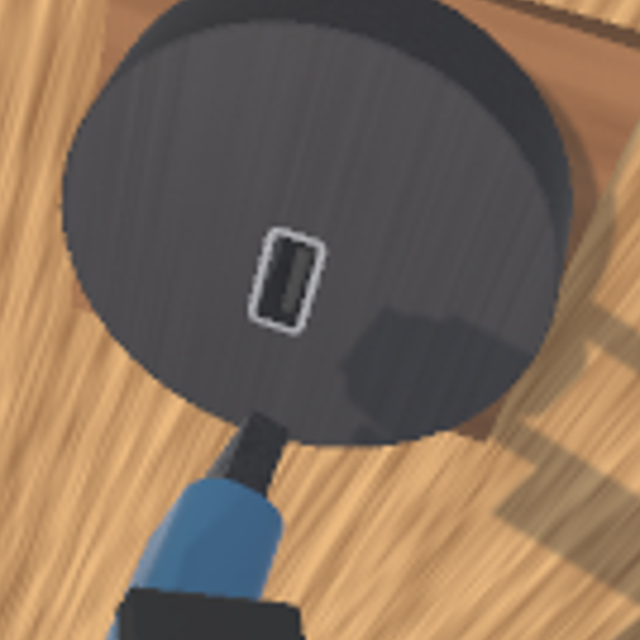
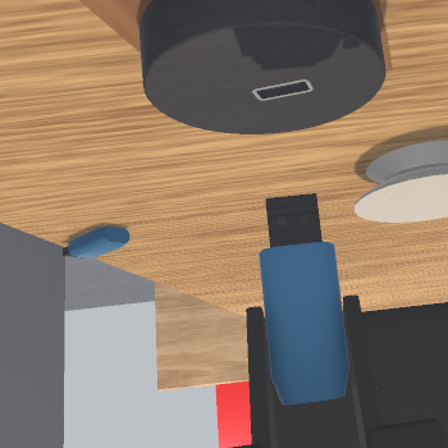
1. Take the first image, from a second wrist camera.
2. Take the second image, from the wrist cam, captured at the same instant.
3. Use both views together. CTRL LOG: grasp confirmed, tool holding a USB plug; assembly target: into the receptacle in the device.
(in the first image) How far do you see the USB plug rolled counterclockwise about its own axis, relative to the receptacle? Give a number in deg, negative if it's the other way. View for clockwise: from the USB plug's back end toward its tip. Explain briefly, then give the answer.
Across its tip, its midline runs from (228, 441) to (266, 462)
Matched to the receptacle, that would run from (226, 445) to (268, 459)
So it's rolled about 14° clockwise
Answer: -14

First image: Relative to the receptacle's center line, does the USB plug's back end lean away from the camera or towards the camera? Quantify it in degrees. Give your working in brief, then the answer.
Tip at (247, 452)
10 mm back along its center line: (220, 520)
If it were straight, that would be at (220, 520)
The difference has a component of 0.0 px away from the camera
At about 6.65 px/mm, that's 0.0 / 6.65 = 0.0 mm
Its back end leans asin(0.0 / 10) = 0° that way
Answer: 0°
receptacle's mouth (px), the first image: (286, 282)
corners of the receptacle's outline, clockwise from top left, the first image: (275, 232), (319, 247), (295, 329), (254, 315)
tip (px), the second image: (291, 197)
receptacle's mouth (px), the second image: (283, 90)
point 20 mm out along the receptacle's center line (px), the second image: (291, 167)
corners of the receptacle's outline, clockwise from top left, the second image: (255, 90), (305, 80), (310, 89), (262, 99)
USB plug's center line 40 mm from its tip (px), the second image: (310, 369)
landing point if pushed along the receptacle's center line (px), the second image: (278, 85)
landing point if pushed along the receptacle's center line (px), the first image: (311, 289)
